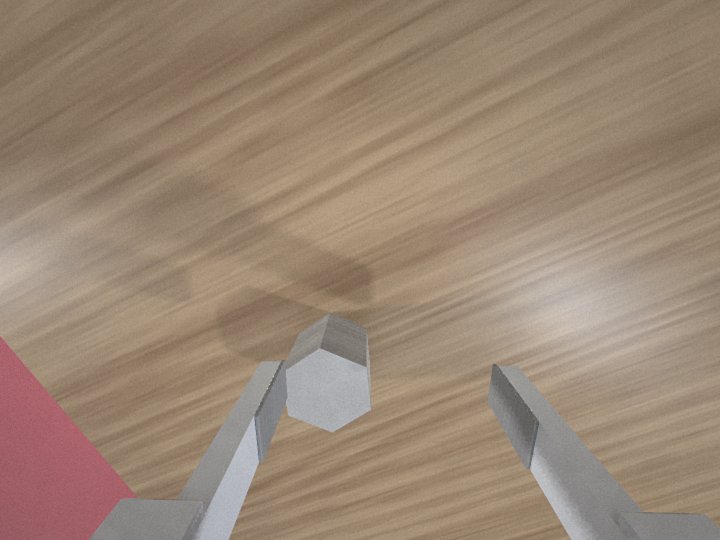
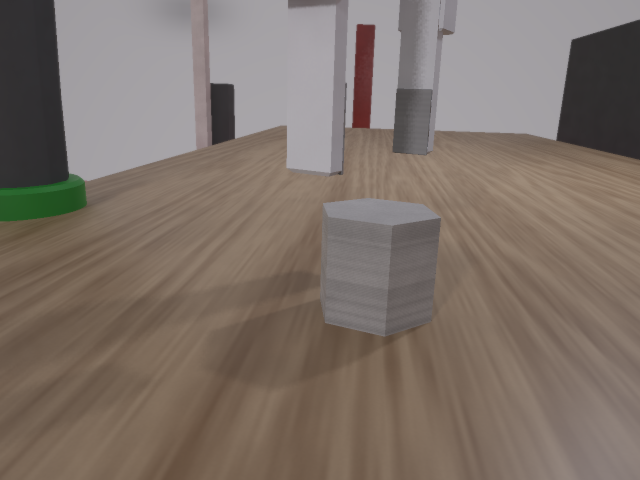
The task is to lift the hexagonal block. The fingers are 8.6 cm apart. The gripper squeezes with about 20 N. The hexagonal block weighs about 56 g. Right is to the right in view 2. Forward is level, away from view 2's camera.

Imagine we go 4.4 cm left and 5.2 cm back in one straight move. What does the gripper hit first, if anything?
Nothing
